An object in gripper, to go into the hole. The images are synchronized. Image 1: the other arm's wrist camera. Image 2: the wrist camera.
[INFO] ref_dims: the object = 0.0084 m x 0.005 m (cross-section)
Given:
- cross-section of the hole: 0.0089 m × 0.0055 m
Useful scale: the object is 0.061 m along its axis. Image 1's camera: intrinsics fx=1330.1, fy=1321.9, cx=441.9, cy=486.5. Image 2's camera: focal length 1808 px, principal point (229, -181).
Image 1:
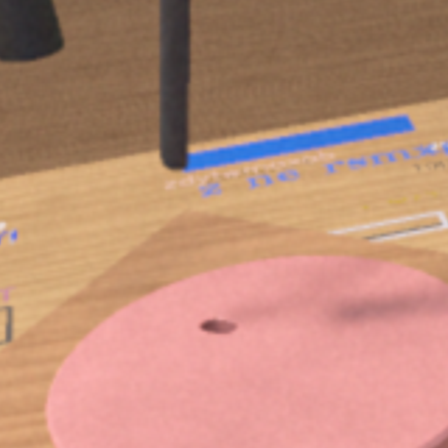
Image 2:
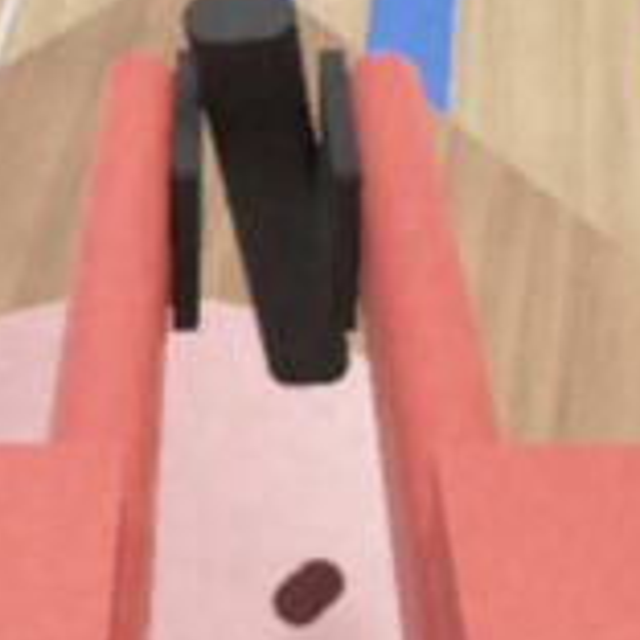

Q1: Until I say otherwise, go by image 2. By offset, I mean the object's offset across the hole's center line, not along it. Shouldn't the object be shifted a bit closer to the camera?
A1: Yes

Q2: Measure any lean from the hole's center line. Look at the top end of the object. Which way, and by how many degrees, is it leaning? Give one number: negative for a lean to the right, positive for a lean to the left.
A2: +6°

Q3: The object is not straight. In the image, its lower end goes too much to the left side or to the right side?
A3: right

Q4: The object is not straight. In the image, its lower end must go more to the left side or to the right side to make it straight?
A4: left

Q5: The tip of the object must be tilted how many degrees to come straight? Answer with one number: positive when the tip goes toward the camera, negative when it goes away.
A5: +12°

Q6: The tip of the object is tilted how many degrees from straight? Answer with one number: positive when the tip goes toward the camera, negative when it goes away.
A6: -12°

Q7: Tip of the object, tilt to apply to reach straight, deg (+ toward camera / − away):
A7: 12°

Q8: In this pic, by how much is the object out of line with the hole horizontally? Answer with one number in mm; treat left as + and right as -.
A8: +1 mm

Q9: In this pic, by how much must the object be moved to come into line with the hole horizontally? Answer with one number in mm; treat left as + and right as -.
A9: -1 mm

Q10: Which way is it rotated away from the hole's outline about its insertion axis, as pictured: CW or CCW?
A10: CW
